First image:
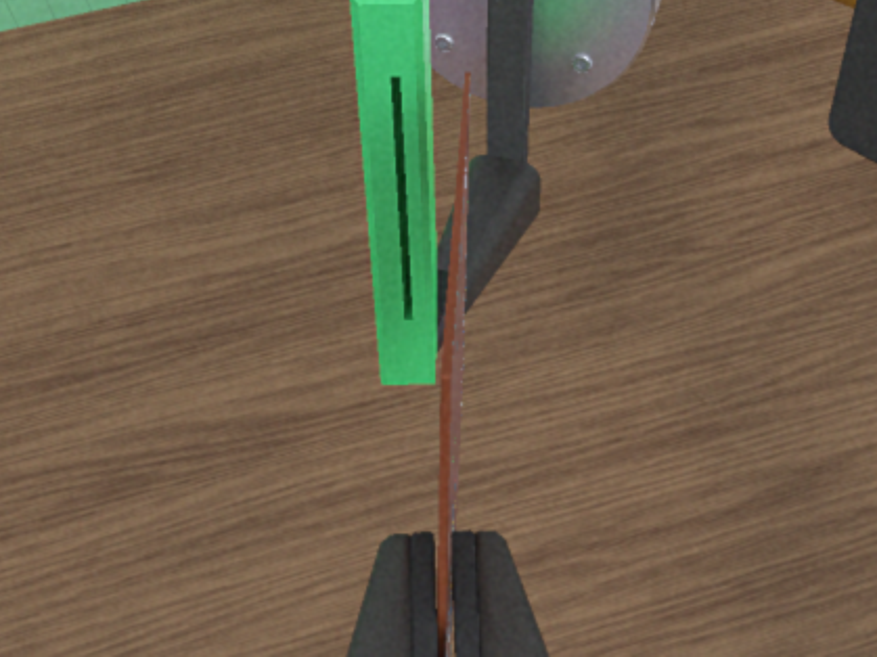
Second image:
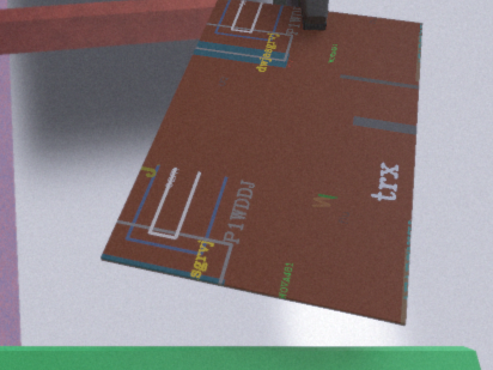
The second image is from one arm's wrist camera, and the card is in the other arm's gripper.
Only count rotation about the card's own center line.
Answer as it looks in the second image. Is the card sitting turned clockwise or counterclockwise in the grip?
counterclockwise
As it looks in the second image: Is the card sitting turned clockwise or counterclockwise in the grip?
counterclockwise
